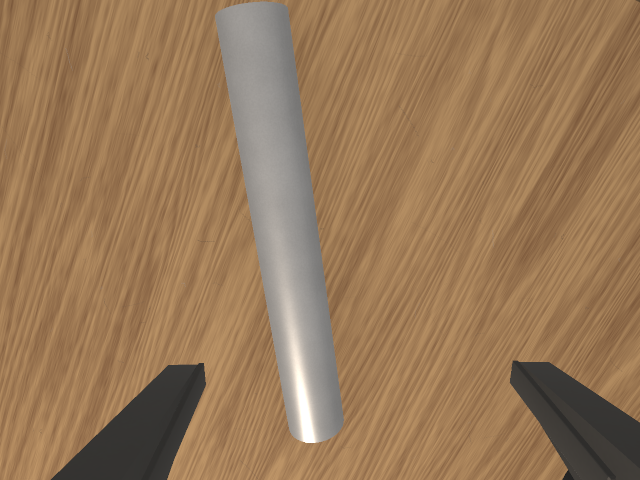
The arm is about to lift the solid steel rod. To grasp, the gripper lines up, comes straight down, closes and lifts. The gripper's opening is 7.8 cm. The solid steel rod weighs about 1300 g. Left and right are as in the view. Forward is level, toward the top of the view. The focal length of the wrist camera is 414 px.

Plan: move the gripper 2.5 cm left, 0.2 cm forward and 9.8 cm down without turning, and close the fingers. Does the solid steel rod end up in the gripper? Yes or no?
No

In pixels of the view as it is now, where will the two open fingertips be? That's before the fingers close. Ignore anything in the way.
(207, 251) and (368, 250)

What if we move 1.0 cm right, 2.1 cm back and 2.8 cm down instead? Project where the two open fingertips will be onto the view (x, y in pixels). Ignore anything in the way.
(262, 379) and (496, 377)

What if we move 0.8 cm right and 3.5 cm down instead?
(255, 312) and (485, 310)
